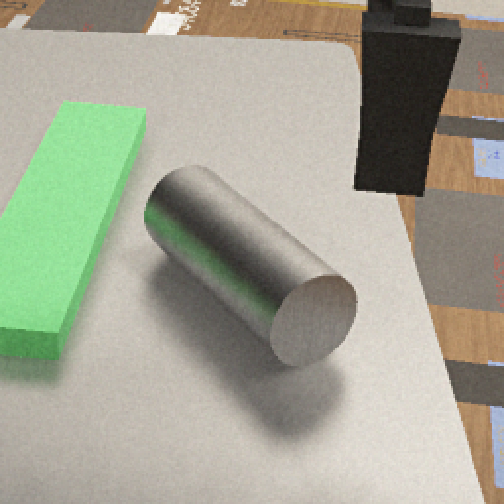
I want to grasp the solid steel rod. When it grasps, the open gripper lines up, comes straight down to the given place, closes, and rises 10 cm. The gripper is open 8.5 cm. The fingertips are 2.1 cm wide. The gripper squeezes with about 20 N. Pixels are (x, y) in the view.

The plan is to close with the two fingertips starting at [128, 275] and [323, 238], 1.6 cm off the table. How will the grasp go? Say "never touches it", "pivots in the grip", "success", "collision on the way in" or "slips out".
success
